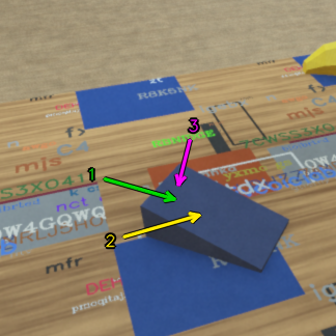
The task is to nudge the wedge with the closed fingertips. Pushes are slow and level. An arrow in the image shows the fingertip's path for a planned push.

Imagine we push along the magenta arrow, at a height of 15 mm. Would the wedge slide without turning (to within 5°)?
No.
